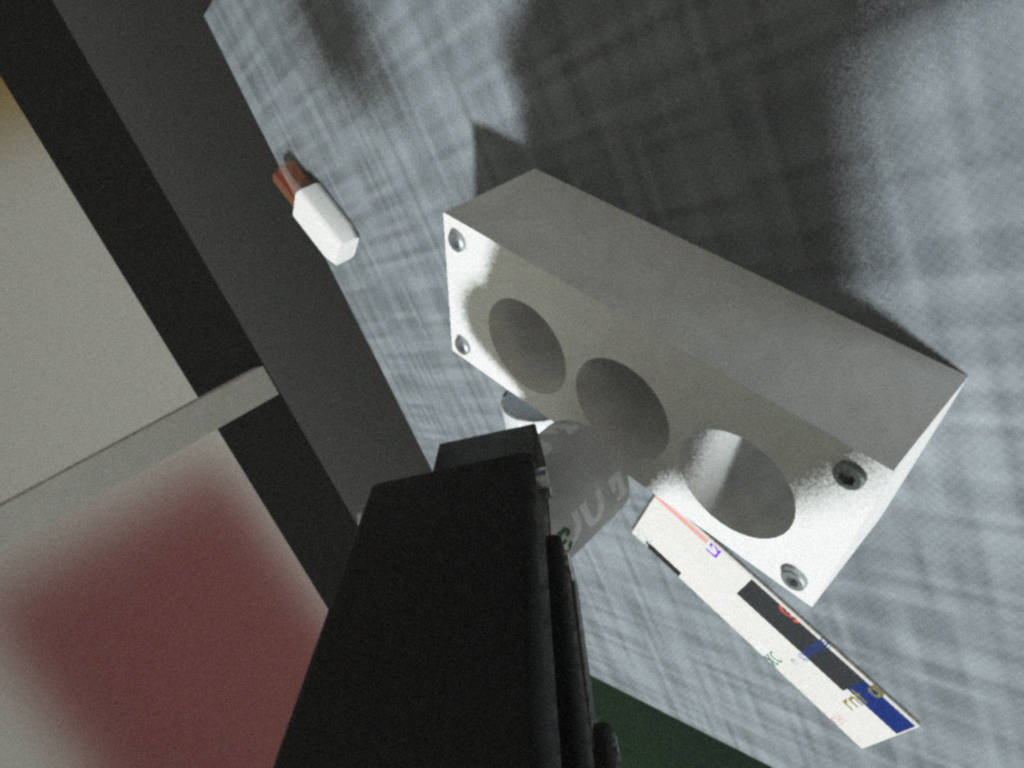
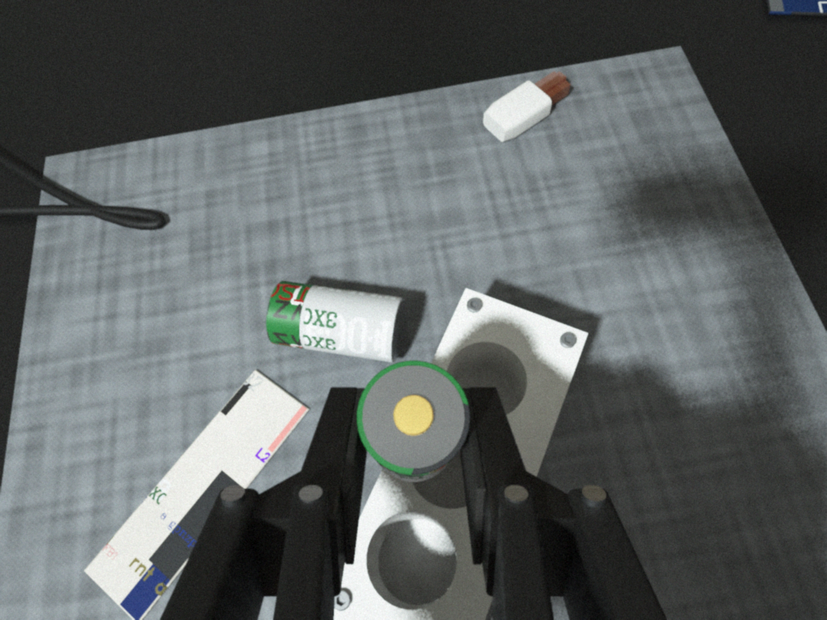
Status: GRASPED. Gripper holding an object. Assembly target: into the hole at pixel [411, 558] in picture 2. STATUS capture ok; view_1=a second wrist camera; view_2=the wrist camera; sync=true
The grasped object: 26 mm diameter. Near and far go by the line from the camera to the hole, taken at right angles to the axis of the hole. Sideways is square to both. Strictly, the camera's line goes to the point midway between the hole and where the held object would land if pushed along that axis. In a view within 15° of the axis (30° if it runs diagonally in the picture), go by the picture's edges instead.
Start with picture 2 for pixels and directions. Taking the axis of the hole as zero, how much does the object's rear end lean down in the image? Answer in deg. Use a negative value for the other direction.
6

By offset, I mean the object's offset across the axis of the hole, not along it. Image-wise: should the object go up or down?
Down

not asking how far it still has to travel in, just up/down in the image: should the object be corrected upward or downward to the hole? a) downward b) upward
a

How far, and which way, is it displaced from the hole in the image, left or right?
1 mm right

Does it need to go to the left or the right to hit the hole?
left

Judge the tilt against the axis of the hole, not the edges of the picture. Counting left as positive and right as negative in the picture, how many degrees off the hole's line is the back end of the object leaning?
-4°

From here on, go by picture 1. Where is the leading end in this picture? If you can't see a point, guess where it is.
(584, 467)

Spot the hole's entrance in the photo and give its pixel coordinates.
(734, 485)

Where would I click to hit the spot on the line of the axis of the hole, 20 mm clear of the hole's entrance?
(678, 542)

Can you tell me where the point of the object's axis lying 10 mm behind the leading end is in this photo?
(558, 489)

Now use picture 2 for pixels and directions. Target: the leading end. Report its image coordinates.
(413, 438)

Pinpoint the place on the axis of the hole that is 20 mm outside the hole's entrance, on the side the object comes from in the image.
(406, 556)

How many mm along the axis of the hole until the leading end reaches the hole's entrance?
10 mm

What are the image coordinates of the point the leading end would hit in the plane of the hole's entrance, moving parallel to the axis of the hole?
(415, 445)

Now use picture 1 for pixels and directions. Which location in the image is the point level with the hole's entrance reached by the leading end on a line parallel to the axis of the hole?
(611, 444)

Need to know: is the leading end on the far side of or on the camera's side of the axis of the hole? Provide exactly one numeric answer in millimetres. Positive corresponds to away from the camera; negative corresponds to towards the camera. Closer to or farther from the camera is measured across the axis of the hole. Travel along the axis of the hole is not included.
23

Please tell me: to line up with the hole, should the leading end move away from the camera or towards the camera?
Towards
